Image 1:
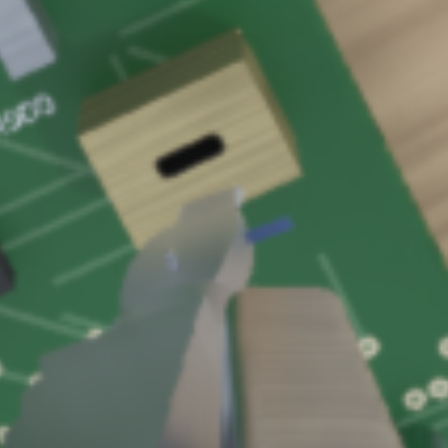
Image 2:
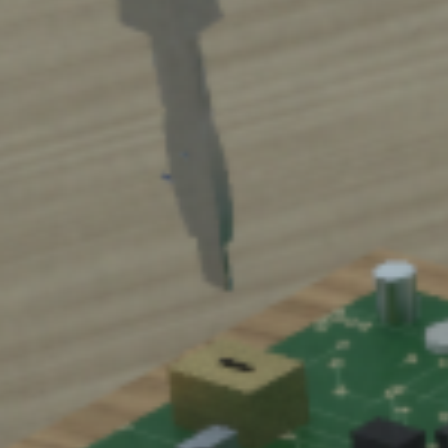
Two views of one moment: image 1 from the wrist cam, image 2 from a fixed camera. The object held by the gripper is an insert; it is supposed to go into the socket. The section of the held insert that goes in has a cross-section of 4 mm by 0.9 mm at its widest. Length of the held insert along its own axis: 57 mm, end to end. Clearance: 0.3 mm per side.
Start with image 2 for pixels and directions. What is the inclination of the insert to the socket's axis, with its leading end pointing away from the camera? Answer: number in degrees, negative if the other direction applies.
9
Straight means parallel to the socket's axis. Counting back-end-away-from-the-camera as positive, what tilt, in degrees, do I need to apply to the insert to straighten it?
9 degrees
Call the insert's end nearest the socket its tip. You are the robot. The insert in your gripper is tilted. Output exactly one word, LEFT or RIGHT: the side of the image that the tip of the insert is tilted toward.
RIGHT
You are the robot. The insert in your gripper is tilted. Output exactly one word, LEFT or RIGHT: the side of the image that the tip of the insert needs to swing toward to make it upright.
LEFT
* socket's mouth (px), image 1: [190, 156]
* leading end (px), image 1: [212, 200]
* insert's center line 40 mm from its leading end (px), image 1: [132, 440]
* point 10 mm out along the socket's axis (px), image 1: [194, 213]
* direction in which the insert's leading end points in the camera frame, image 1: [0.12, -0.18, 0.98]
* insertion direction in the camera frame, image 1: [0.00, -0.28, 0.96]
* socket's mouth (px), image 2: [236, 365]
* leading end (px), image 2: [218, 285]
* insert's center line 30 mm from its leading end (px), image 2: [176, 47]
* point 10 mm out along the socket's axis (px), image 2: [226, 281]
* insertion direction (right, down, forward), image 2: [0.01, 0.89, 0.46]
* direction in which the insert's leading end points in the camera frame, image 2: [0.03, 0.80, 0.59]
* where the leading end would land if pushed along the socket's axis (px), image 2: [227, 362]
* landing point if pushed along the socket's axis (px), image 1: [207, 148]
